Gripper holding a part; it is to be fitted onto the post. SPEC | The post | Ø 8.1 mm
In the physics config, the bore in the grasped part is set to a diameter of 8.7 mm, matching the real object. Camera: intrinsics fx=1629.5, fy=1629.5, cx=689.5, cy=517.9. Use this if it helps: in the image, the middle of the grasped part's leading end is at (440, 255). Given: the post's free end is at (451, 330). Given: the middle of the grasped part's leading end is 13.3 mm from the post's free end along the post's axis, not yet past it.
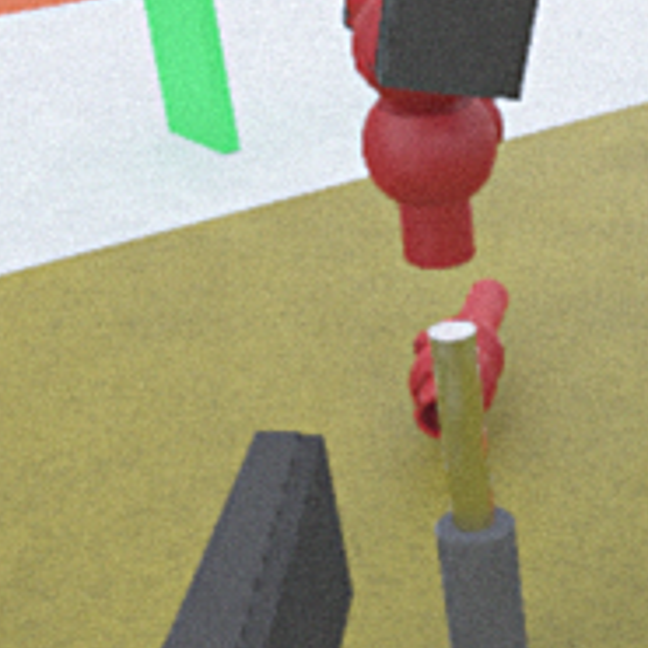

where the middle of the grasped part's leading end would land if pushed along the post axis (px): (448, 328)

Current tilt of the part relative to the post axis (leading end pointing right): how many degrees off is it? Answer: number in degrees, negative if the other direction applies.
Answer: -1
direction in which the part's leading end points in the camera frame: [0.01, 0.83, 0.55]
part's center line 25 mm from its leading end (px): (425, 113)
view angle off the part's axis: 66°

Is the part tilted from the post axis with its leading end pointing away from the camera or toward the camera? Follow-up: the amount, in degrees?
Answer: away, 4°
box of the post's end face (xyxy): [428, 321, 475, 339]
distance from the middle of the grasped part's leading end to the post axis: 1.3 mm
